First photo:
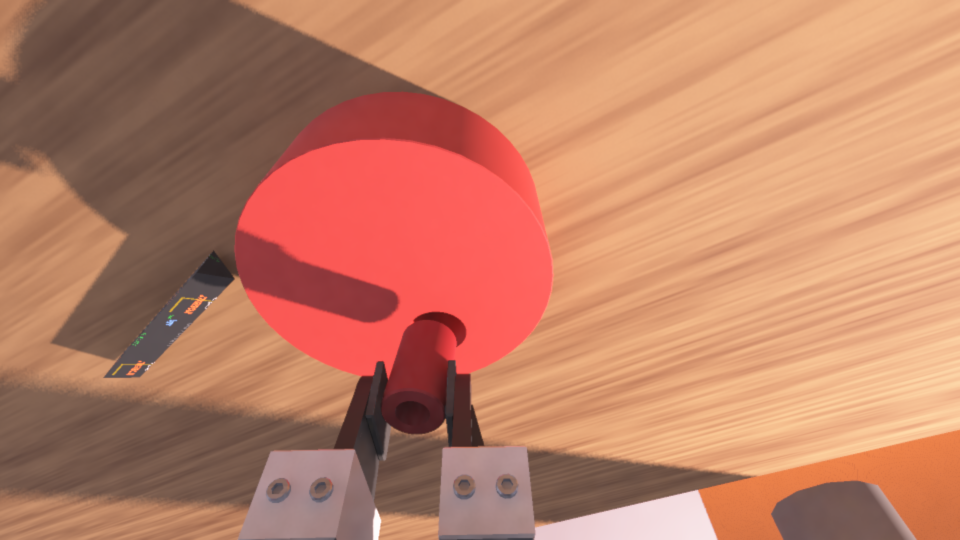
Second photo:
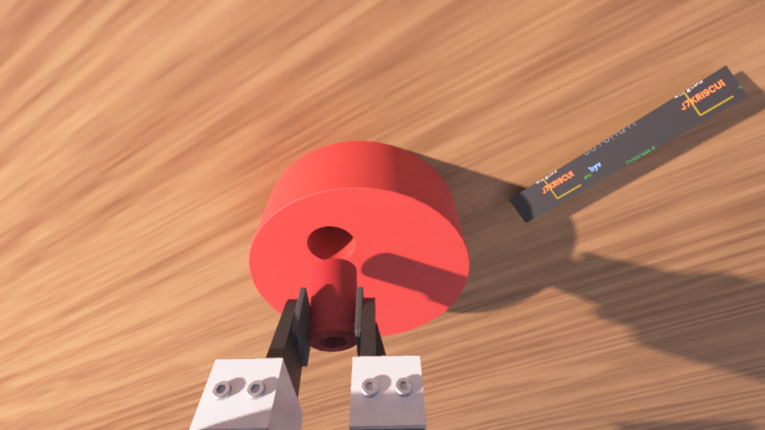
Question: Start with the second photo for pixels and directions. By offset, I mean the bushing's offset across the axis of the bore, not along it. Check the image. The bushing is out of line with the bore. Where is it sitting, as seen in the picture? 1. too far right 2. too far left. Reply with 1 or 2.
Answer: 1
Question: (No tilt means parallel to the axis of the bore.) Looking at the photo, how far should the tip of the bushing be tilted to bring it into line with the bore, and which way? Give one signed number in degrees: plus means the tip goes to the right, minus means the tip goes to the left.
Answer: 5°
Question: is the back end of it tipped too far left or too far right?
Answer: right
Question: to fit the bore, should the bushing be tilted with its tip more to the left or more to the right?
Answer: right
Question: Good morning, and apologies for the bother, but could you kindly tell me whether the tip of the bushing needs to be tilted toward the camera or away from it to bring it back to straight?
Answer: Away
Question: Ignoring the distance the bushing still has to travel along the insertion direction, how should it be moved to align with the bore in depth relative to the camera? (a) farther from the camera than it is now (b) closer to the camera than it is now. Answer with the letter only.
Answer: b
